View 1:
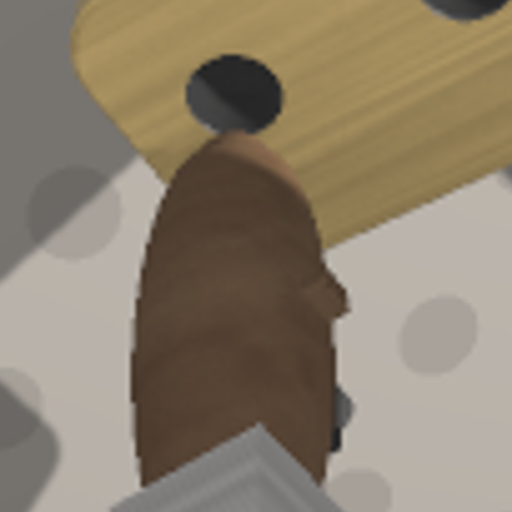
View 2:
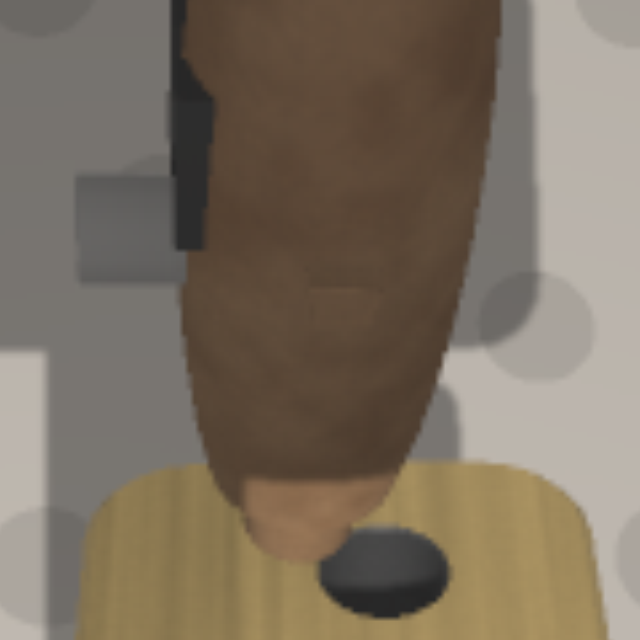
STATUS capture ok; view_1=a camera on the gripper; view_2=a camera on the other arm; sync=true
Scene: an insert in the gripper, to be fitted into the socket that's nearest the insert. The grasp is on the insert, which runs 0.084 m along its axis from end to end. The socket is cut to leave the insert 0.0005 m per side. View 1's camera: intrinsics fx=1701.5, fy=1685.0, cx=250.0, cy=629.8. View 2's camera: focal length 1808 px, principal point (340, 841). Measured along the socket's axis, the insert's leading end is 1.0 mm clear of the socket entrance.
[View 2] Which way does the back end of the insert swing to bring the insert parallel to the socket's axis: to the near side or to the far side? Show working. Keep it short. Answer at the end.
If it were straight, the insert would be seen about 47° from end-on
It's seen about 42° from end-on
Its back end leans 47 - 42 = 5° to the near side, so its leading end points to the far side
=> Far side
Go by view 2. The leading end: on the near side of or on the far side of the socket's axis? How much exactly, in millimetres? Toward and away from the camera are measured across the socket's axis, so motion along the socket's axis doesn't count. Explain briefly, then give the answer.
View 2: leading end at (297, 522), socket at (383, 570)
View 1: leading end at (235, 164), socket at (234, 97)
Let g be the gap along the axis, d the offset away from view 2's camera, and s the offset to the right in view 2
s ≈ -5.7 mm
In view 2 it looks 2.9 mm out along the axis: 0.72 g + 0.69 d + 0.02 s = 2.9
In view 1 it looks 0.6 mm across the axis (right is positive): -0.81 d - 0.58 s = 0.6
Solving: g = 1.0 mm, d = 3.3 mm
=> Far side, 3.3 mm
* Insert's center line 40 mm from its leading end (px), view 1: (232, 454)
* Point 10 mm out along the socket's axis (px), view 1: (228, 169)
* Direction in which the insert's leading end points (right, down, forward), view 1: [0.00, -0.73, 0.68]
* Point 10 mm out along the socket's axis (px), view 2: (388, 450)
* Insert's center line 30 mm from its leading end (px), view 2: (333, 130)
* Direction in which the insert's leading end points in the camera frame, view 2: [-0.08, 0.53, 0.85]
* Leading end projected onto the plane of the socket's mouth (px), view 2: (297, 534)
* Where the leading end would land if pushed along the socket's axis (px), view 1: (235, 157)
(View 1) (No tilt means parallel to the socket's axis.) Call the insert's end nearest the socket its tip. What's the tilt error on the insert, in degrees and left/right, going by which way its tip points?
2° left
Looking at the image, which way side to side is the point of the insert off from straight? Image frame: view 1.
Left
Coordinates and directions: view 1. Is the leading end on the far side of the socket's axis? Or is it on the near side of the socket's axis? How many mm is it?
Far side, 6.6 mm
